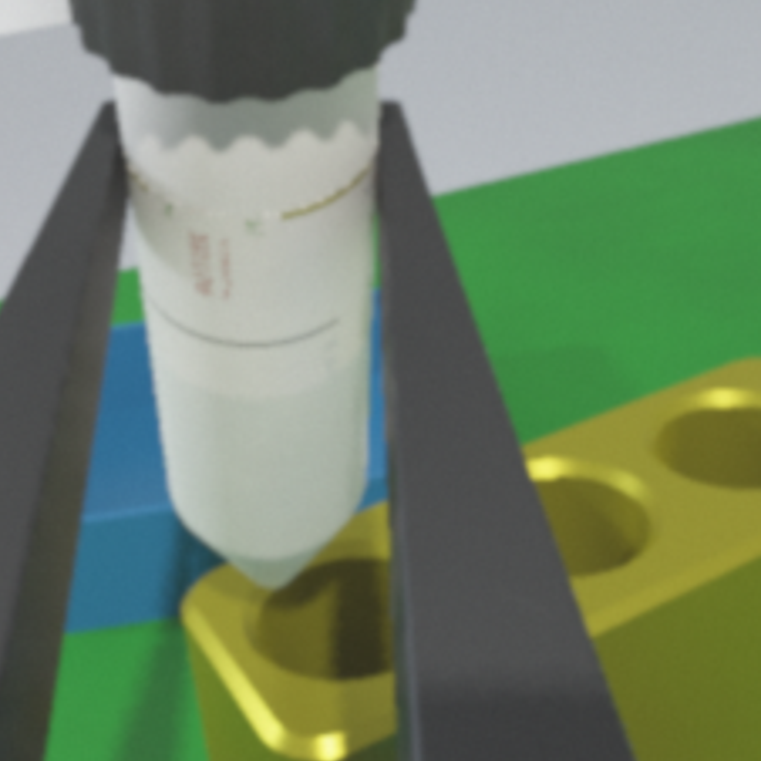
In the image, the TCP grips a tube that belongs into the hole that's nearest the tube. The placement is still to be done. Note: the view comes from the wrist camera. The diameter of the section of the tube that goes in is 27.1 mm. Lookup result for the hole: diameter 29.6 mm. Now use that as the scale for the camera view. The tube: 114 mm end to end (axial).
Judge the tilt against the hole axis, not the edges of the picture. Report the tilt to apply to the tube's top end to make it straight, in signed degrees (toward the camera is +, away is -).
-23°

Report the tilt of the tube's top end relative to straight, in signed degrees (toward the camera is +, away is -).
+23°

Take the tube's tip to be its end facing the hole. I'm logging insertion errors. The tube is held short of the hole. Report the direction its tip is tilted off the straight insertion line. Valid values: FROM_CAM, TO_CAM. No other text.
FROM_CAM

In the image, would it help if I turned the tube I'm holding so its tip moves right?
Yes

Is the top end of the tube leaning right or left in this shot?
Right.

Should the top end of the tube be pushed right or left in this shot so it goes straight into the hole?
Left.

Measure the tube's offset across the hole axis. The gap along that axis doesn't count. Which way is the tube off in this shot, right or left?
It's off to the left.

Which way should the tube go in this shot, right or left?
It should go right.
